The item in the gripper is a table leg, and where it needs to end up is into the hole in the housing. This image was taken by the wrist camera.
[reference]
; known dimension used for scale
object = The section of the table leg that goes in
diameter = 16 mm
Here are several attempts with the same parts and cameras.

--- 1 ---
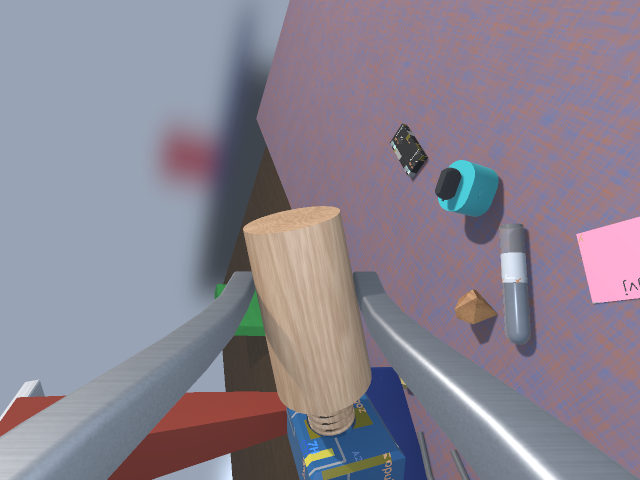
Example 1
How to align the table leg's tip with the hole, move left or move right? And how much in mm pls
0 mm
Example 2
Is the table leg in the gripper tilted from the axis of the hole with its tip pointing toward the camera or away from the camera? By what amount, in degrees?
0.0°

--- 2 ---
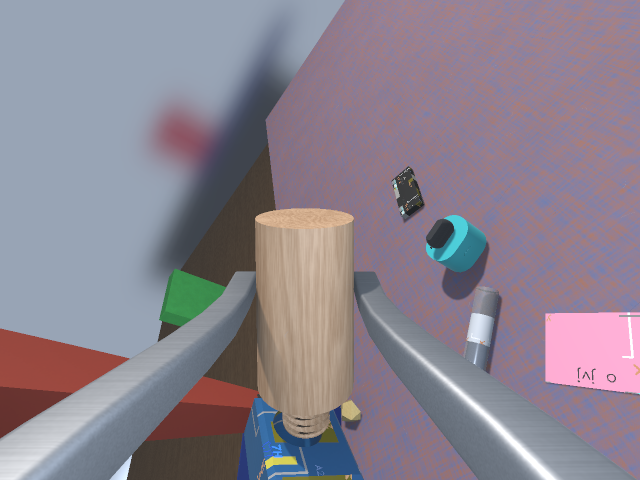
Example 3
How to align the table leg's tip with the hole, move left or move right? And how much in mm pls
Left, 2 mm
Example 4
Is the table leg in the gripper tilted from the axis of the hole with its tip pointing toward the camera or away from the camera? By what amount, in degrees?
Away, 5.4°

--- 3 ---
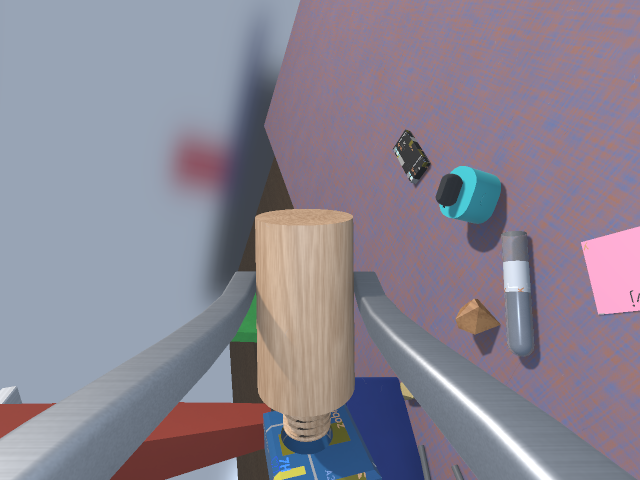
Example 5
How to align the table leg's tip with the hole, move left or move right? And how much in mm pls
0 mm
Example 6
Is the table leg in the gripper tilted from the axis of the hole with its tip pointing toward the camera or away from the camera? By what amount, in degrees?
Toward, 2.1°

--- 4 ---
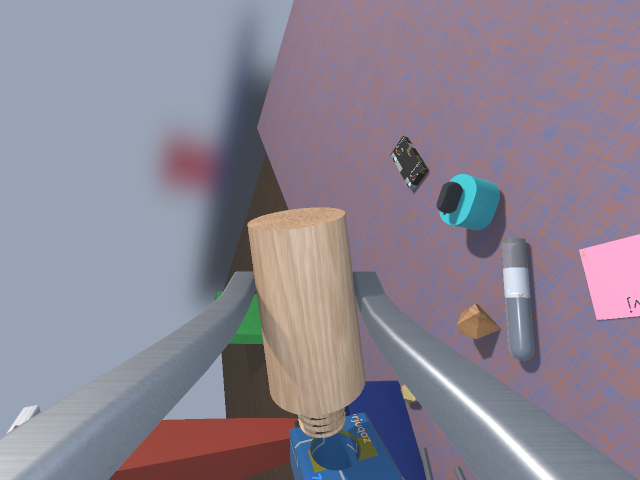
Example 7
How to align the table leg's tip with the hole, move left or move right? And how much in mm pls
Right, 4 mm
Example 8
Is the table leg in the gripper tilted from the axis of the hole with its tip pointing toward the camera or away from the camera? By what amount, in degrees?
0.0°

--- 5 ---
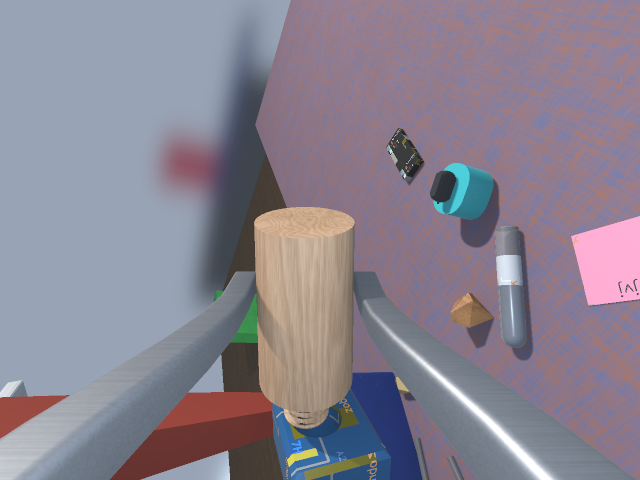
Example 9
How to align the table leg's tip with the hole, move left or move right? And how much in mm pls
Right, 3 mm
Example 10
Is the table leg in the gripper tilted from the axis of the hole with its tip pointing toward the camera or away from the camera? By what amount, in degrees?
Away, 5.7°

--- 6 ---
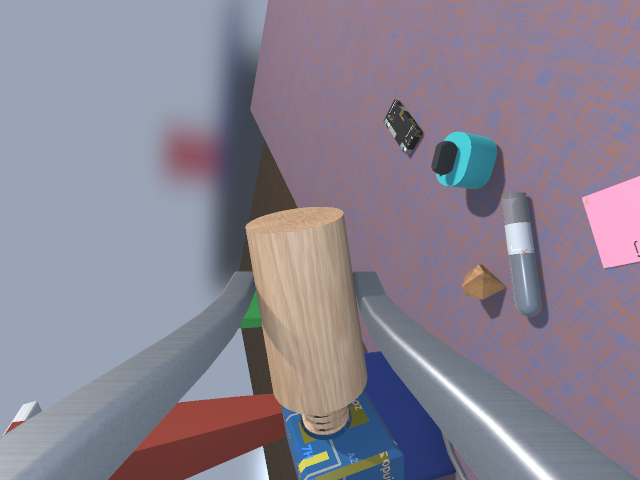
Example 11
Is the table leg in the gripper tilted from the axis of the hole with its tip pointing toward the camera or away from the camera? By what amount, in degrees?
Toward, 2.1°

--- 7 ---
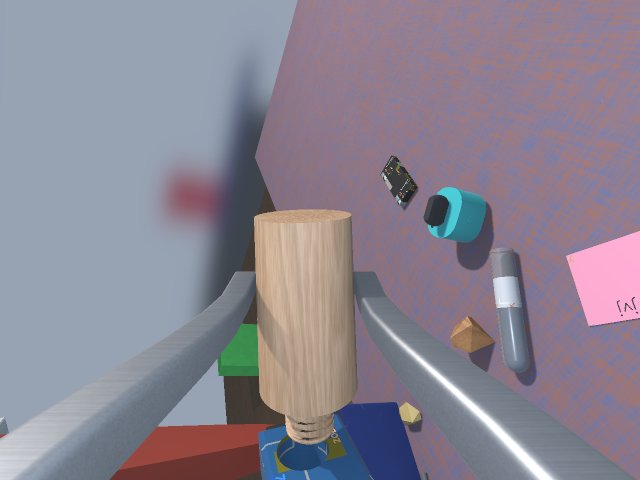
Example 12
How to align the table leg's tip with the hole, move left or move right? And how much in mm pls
Left, 3 mm
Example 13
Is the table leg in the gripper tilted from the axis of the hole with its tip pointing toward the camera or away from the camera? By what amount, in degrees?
Away, 0.7°
